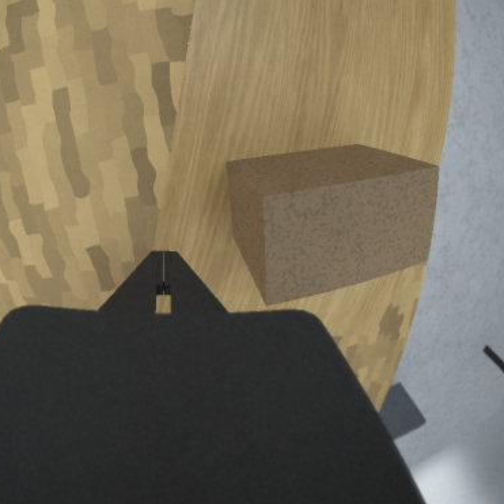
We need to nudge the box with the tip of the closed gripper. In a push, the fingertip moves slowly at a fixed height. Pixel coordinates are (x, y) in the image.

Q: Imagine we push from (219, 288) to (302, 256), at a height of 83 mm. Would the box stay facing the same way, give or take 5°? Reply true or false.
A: true
